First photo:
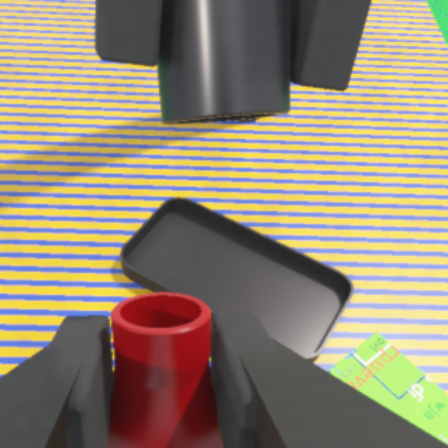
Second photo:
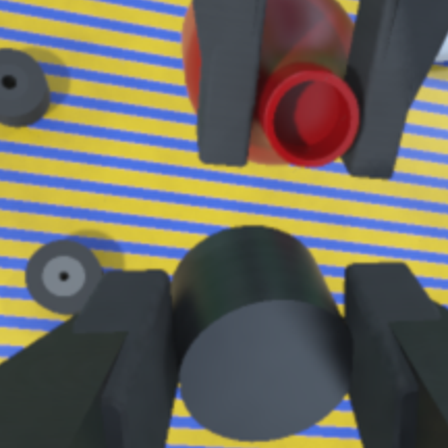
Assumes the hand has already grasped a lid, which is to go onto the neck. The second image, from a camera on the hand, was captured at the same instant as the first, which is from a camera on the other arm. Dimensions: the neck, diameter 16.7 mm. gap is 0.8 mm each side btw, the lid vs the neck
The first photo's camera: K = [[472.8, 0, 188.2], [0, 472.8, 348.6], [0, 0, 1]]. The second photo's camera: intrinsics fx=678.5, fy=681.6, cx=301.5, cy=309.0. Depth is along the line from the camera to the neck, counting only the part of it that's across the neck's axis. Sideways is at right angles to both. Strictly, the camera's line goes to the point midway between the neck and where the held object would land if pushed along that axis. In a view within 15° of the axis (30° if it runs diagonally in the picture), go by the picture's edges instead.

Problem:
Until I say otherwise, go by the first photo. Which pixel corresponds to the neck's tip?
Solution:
(160,310)
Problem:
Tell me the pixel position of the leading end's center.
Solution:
(225,119)
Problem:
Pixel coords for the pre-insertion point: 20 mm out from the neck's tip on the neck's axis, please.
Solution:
(157,184)
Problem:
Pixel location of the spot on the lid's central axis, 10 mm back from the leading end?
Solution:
(222,53)
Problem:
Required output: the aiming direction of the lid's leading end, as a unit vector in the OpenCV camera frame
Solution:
[0.07, 0.92, 0.39]
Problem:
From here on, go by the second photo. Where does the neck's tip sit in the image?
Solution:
(312,121)
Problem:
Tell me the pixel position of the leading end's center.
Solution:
(246,292)
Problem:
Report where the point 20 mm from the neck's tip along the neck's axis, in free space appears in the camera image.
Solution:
(337,153)
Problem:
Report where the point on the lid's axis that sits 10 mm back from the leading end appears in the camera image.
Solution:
(257,333)
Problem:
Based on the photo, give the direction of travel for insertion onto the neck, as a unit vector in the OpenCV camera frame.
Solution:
[-0.17, -0.48, 0.86]
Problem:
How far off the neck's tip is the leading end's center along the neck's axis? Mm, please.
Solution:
28 mm
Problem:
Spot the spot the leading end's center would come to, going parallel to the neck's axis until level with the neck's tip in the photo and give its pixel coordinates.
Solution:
(231,223)
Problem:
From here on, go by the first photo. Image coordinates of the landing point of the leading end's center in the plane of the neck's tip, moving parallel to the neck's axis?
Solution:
(219,270)
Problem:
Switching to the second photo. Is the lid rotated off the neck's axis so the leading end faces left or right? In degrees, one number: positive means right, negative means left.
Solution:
-1
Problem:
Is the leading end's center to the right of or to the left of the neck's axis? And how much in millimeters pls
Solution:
20 mm left
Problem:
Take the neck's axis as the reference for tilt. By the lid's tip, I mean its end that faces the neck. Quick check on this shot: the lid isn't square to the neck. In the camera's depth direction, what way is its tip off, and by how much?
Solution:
Toward the camera, 7°
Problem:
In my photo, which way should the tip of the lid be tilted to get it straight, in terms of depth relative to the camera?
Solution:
Away from the camera
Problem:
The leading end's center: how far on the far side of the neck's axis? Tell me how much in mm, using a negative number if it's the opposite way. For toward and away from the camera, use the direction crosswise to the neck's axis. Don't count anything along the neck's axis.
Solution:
11
